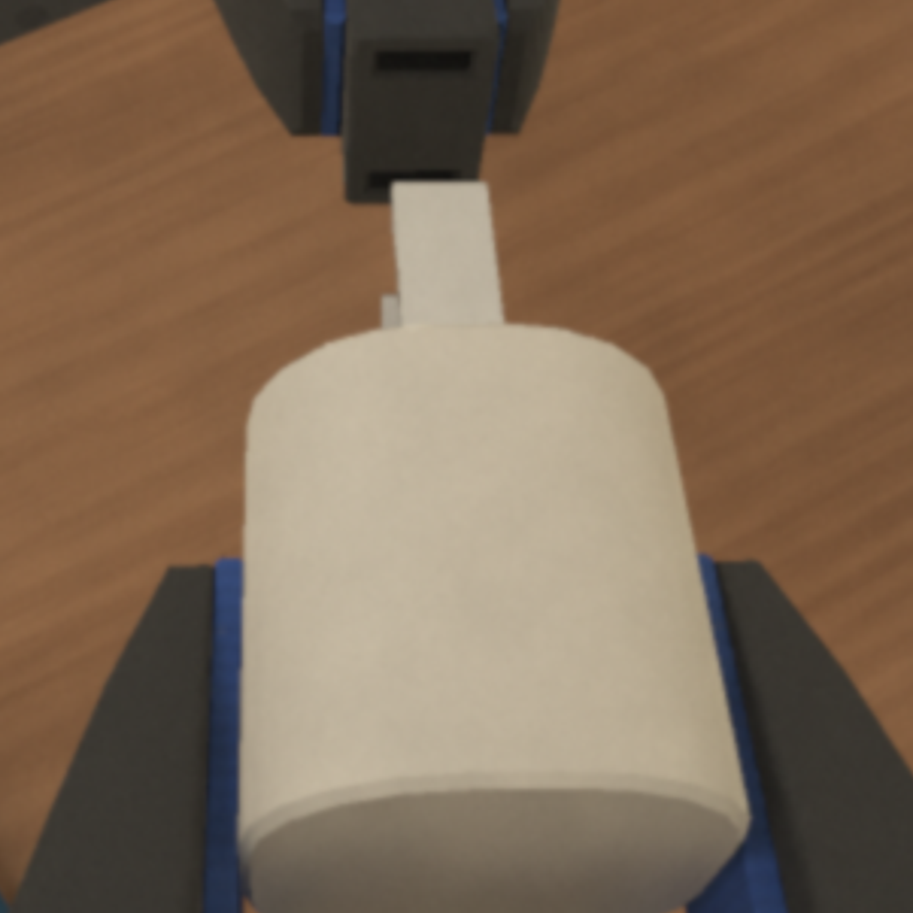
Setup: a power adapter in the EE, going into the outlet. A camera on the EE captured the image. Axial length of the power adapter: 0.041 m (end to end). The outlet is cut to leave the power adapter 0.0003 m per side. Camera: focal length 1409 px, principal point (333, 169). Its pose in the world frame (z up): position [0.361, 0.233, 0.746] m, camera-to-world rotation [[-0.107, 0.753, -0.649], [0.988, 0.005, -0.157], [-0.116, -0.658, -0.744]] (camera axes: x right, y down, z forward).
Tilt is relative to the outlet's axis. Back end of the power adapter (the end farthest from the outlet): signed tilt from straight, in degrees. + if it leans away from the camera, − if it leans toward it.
2°
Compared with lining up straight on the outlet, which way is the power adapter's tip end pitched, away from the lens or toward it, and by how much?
Toward the lens, 2°
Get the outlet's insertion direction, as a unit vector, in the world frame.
[-0.99, -0.15, -0.03]
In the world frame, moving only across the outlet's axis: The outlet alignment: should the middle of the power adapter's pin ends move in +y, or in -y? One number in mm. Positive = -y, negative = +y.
0.0
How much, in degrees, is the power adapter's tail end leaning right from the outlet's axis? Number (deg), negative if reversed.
-1
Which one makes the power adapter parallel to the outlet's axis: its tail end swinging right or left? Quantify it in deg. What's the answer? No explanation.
1° right
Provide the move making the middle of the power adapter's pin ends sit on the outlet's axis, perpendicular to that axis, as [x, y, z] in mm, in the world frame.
[0.0, 0.0, 0.0]
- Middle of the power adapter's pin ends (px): (430, 244)
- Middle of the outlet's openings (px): (418, 126)
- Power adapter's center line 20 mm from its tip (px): (452, 500)
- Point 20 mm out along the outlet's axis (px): (440, 338)
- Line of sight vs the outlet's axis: 45°
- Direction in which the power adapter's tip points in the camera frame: [-0.02, -0.75, 0.66]
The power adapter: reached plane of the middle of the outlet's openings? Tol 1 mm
No
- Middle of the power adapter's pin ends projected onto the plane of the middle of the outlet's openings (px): (418, 126)
